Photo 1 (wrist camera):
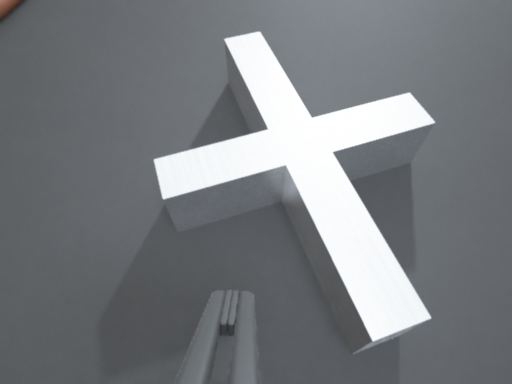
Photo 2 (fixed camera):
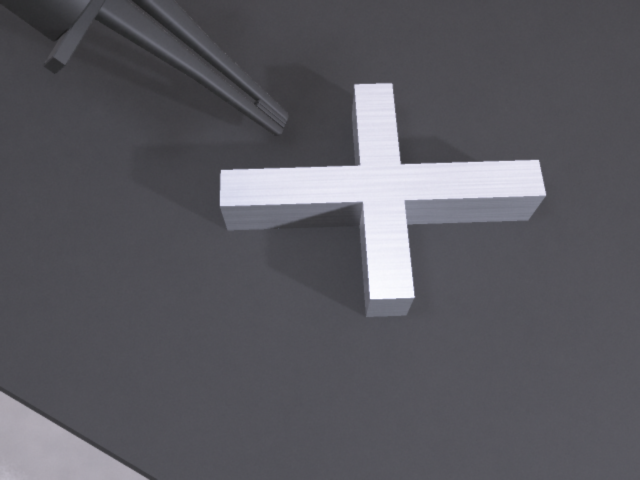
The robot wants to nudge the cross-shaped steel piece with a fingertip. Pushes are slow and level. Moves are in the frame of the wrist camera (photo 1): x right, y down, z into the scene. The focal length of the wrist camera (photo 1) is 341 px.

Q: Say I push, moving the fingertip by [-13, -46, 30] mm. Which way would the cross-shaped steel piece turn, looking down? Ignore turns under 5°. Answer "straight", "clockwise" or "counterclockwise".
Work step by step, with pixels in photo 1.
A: The push goes from [232, 295] to [208, 174].
In photo 1, it goes mostly up.
The center of mass is at [296, 161].
The push's line passes left of the center of mass.
Pushing up, left of the center of mass, turns it clockwise.
Answer: clockwise
